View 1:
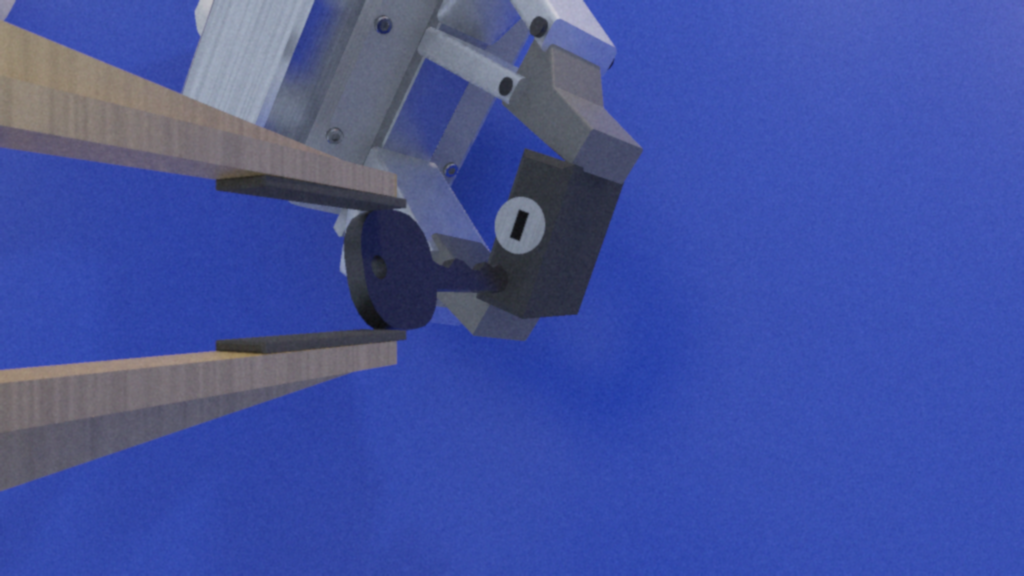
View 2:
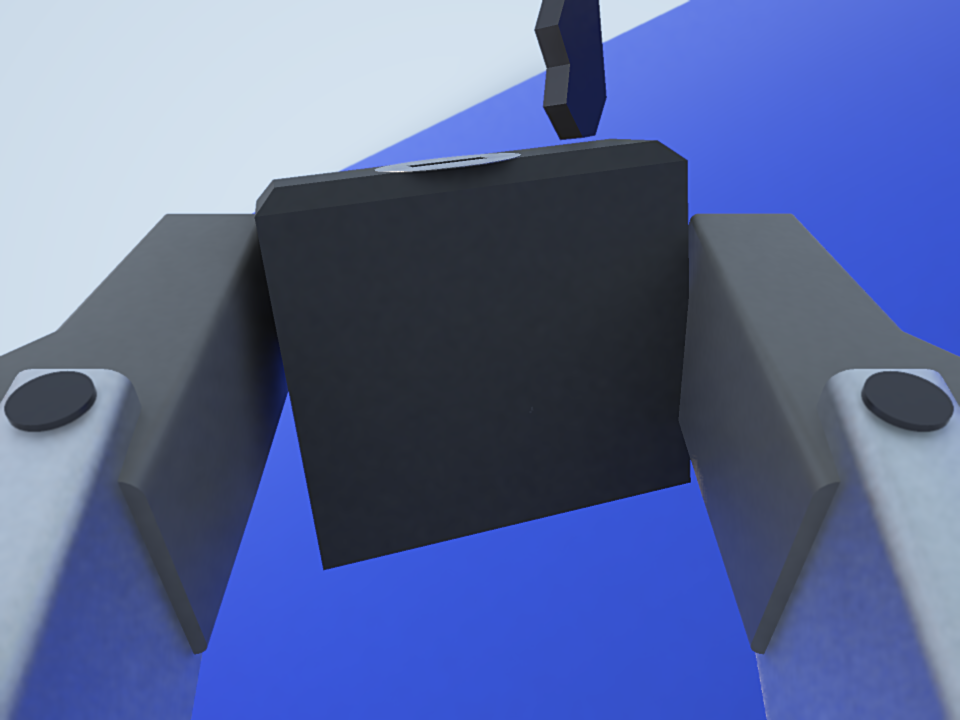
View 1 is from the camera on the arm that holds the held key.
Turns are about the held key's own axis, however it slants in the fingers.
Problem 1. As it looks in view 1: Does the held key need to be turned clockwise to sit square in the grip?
Yes
